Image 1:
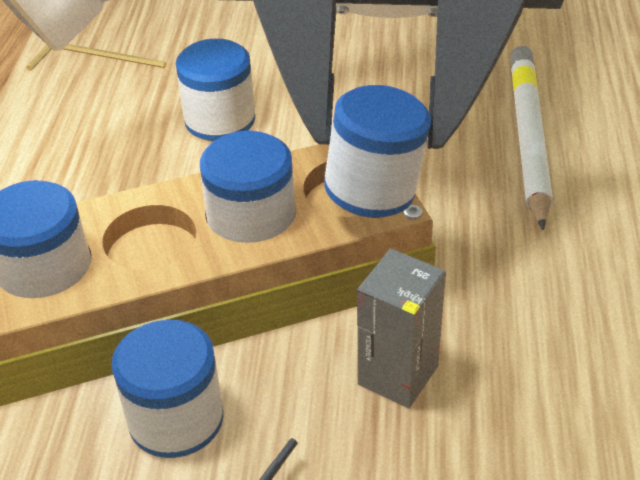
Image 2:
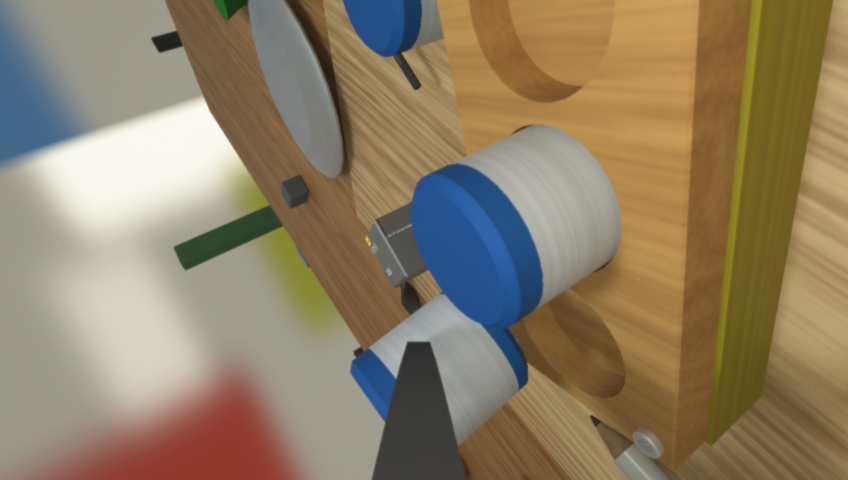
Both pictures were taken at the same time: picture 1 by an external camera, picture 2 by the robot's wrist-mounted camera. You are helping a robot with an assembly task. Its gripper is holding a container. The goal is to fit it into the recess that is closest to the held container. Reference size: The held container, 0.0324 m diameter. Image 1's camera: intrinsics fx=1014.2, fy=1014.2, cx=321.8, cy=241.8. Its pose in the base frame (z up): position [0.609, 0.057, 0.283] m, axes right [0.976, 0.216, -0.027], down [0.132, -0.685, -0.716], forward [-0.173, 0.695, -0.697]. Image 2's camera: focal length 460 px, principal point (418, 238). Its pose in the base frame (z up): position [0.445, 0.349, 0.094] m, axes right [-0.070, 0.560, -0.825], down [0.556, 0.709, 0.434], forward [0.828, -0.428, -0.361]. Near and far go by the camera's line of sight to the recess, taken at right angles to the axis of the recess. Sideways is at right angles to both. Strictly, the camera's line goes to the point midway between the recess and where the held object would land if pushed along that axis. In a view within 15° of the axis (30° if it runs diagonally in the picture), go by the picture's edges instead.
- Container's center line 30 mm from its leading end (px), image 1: (381, 122)
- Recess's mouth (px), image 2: (566, 337)
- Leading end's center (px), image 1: (368, 192)
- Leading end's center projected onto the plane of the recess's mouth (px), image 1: (368, 214)
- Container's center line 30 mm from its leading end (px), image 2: (401, 404)
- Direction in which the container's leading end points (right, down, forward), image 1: [-0.11, 0.75, 0.66]
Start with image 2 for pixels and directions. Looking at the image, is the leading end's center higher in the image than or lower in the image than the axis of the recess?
Higher
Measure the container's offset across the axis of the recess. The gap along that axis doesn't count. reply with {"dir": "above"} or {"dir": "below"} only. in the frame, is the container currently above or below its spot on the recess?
{"dir": "above"}
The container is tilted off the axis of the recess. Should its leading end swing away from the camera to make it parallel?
Yes
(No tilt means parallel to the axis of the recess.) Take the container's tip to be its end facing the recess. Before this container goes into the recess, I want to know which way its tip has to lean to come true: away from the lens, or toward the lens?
Away from the lens
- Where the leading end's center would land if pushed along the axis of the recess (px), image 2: (519, 311)
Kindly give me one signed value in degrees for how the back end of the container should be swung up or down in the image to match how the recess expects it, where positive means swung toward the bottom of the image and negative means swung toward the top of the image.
-6°
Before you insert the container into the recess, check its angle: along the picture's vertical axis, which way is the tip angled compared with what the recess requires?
Up
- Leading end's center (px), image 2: (489, 331)
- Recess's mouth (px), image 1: (348, 186)
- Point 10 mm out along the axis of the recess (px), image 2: (536, 358)
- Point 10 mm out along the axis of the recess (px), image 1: (347, 165)
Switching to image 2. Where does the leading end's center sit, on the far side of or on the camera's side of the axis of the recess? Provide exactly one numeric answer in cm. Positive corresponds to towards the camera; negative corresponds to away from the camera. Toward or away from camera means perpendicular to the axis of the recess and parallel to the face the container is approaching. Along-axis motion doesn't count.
-1.3
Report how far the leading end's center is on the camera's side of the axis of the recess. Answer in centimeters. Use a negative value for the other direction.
-1.3
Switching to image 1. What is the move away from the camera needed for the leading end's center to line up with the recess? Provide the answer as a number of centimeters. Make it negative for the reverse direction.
+1.6
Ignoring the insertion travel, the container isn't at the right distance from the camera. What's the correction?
Move it farther from the camera.
